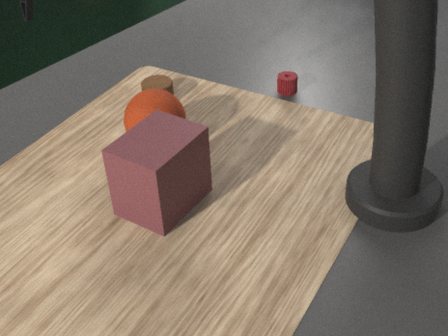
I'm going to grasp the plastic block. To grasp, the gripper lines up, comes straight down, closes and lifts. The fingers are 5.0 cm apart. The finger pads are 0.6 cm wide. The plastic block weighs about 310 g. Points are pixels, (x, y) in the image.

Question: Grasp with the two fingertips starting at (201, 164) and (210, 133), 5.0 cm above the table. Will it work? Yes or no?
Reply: No
